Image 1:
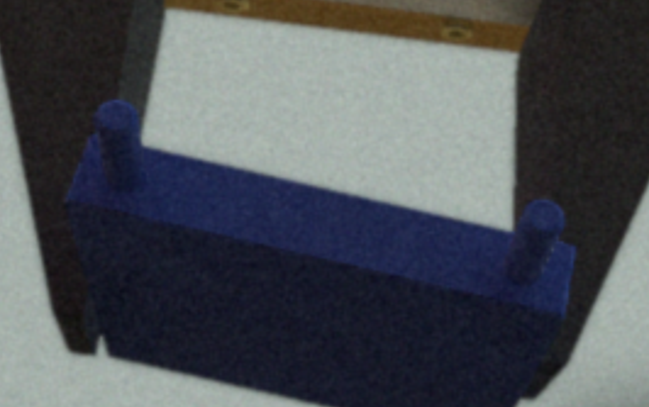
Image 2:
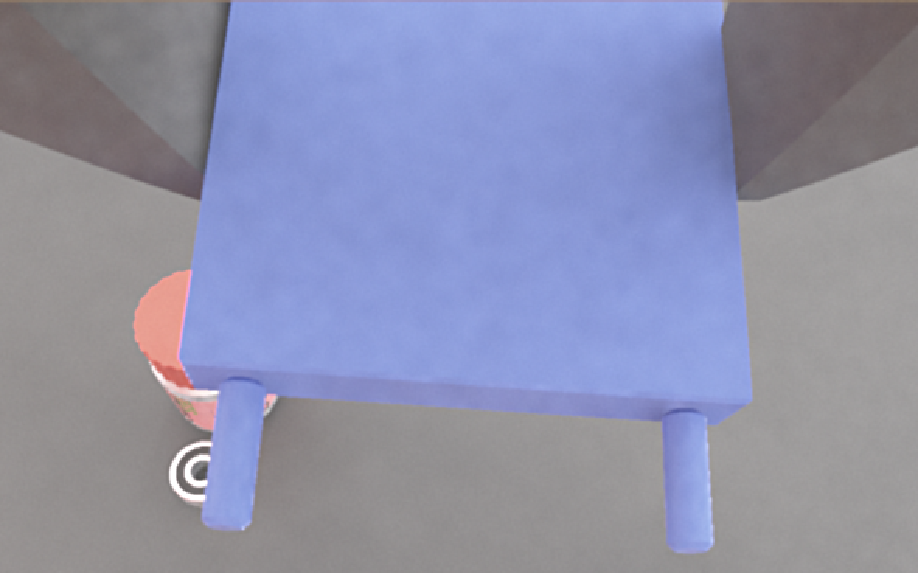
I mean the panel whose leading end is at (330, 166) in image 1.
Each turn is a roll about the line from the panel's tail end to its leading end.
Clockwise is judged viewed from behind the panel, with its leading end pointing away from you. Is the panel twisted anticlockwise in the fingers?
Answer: Yes
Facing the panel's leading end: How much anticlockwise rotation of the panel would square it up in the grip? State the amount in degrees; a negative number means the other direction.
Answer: 8
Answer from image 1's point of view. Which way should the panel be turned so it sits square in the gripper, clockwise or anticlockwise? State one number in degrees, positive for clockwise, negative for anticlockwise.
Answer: -8
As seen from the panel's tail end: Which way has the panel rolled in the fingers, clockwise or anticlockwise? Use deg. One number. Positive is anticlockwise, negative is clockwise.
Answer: 8
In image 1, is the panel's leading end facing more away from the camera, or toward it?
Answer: Toward
